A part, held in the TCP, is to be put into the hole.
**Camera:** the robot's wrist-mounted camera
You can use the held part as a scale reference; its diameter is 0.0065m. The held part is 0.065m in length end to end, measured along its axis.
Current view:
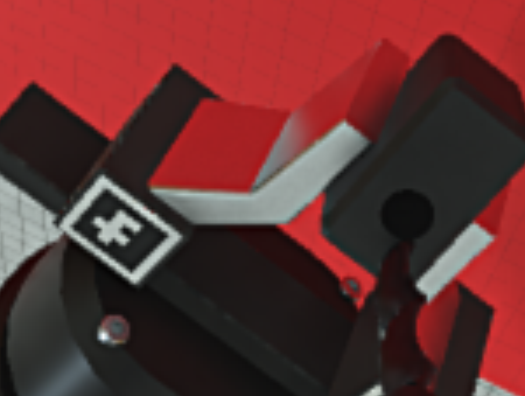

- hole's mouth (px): [407, 215]
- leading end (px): [397, 256]
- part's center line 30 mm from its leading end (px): [408, 379]
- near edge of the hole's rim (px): [407, 189]
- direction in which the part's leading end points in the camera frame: [0.01, -0.24, 0.97]
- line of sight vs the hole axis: 23.6°
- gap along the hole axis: 1 mm
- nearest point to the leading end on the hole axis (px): [407, 219]
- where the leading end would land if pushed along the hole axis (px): [397, 251]
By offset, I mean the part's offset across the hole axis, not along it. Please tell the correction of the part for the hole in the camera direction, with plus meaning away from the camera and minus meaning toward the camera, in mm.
-5 mm
